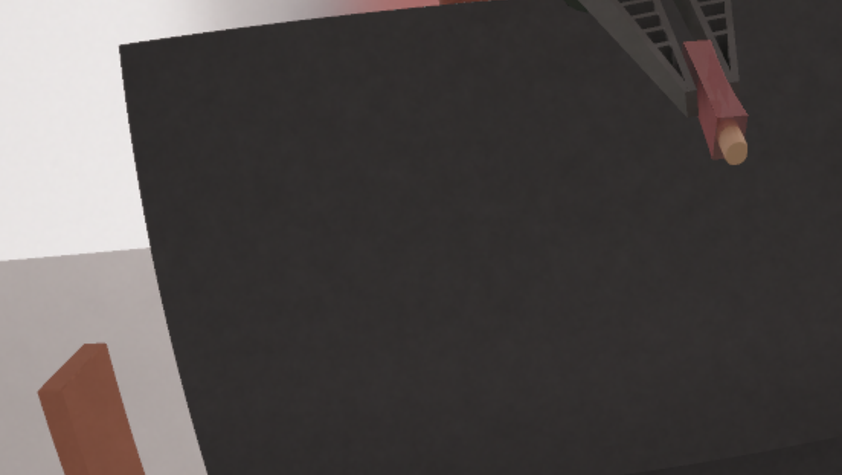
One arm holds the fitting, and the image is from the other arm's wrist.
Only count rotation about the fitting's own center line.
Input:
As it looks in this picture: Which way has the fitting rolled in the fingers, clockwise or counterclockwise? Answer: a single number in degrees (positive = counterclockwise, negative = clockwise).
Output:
-8

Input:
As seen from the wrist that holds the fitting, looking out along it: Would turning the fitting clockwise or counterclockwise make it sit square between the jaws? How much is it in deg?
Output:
clockwise, 8°

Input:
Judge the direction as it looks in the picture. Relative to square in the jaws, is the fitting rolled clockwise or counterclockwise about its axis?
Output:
clockwise

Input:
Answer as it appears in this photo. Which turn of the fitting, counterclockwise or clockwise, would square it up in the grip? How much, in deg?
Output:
counterclockwise, 8°
